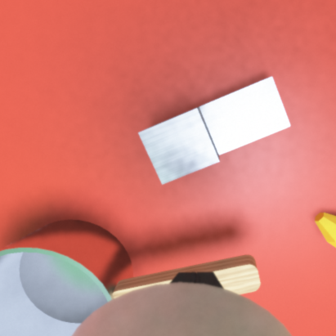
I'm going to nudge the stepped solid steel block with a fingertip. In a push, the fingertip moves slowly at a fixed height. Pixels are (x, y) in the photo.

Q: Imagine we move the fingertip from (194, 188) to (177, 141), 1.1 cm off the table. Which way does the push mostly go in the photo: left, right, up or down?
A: up

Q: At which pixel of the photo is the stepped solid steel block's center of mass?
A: (204, 133)

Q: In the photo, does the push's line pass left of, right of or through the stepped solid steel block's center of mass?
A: Left of it

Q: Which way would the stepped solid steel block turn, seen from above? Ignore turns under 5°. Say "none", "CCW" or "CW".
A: CW
